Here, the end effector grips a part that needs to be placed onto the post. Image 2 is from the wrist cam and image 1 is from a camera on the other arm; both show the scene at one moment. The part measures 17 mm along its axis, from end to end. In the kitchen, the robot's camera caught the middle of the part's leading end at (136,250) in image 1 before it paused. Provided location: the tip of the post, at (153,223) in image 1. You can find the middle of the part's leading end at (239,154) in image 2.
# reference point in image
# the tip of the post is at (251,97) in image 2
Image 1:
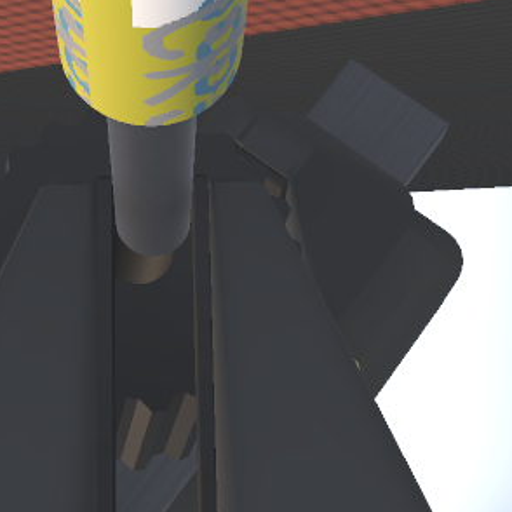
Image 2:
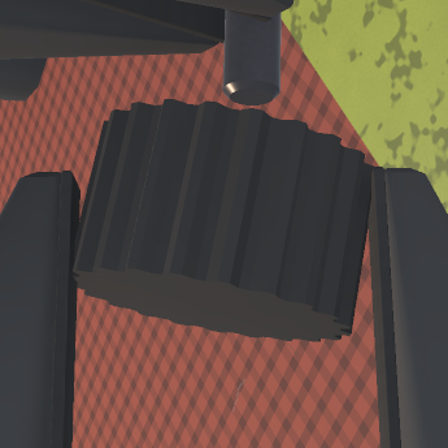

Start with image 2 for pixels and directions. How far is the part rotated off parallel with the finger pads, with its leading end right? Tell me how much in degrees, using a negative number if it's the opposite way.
12
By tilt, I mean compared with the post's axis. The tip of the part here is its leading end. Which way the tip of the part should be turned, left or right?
It should be turned to the left.
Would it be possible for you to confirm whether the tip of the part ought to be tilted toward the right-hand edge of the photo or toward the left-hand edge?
It ought to be tilted toward the left-hand edge.
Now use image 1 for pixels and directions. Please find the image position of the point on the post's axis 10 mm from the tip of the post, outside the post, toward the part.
(153,258)
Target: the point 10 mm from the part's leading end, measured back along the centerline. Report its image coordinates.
(126,293)
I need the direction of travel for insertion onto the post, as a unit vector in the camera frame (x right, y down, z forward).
[0.02, -0.38, -0.92]
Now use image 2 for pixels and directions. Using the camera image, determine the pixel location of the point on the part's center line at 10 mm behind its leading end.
(222,241)
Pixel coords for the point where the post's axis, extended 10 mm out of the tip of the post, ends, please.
(249,183)
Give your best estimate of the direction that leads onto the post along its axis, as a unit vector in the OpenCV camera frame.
[0.01, -0.95, 0.32]
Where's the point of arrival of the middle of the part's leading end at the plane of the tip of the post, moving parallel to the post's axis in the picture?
(240,100)
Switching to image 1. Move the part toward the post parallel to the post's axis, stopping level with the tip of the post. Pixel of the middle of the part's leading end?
(135,226)
